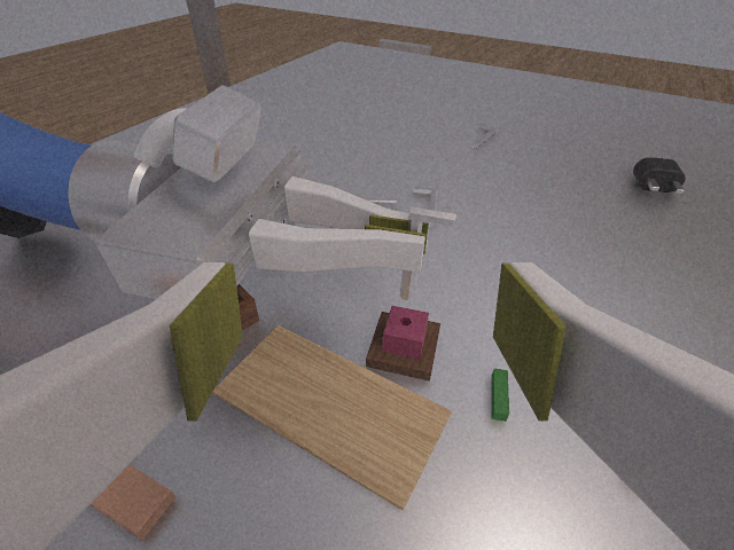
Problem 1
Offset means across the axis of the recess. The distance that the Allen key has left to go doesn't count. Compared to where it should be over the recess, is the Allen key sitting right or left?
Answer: left

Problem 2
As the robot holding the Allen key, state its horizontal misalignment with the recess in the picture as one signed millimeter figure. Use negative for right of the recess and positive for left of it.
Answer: +1.5 mm

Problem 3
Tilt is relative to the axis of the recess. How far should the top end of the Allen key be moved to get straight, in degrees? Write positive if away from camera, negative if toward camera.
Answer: -4°

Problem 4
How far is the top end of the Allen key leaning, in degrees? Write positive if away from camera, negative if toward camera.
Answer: +4°

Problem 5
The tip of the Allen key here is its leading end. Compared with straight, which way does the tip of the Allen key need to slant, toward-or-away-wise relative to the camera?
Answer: Away from the camera

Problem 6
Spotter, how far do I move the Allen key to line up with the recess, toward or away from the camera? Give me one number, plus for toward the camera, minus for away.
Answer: +1.7 mm

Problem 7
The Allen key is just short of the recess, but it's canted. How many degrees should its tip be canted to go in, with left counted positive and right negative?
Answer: -2°

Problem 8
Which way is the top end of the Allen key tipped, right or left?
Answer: It's tipped right.

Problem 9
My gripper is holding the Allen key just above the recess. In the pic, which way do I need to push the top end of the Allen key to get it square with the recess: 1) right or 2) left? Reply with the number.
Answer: 2
